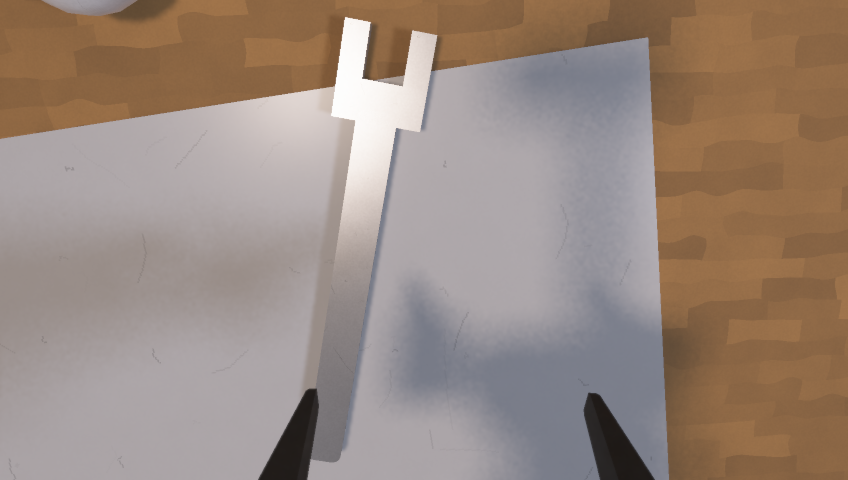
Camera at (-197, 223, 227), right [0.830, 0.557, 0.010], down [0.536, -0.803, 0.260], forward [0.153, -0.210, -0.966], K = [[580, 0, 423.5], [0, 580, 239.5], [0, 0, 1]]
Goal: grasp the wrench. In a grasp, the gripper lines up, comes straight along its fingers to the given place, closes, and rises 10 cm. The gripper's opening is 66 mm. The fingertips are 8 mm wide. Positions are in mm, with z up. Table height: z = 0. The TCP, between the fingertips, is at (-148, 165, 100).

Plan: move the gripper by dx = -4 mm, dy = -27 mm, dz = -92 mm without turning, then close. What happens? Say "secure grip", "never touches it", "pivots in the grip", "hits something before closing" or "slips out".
secure grip

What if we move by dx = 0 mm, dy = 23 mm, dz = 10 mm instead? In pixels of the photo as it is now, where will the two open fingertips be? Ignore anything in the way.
(364, 340) and (661, 345)
